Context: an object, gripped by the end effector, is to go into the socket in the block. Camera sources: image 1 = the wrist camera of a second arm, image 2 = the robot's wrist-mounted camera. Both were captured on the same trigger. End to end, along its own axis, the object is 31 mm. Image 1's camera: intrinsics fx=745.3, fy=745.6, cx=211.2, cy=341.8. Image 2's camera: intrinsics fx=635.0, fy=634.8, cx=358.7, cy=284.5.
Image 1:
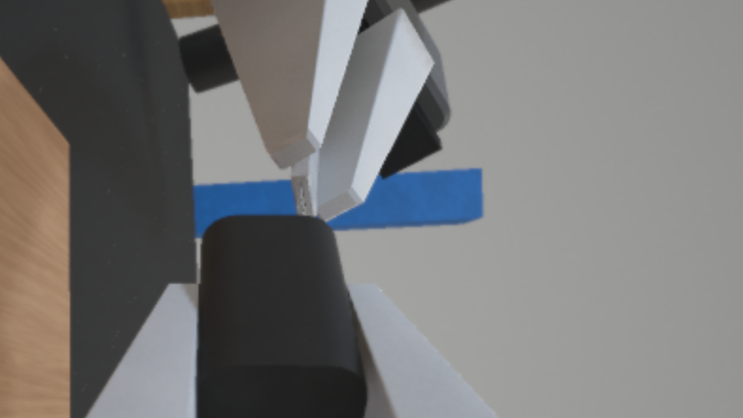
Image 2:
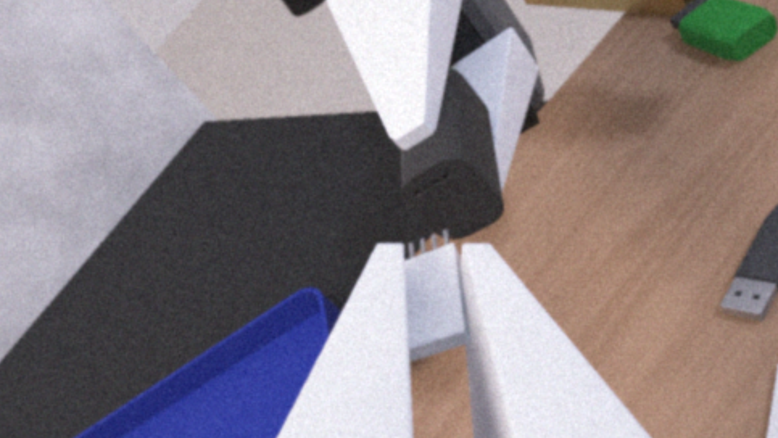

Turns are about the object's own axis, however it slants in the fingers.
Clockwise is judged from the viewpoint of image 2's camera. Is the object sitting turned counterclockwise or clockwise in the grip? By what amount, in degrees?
25° counterclockwise
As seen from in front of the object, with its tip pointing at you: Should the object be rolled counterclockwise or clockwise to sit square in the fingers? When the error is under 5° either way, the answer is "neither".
Counterclockwise
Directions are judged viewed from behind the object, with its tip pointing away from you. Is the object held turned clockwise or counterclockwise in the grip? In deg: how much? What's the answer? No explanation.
25° counterclockwise
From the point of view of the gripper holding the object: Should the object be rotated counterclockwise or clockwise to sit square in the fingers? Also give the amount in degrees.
25° clockwise
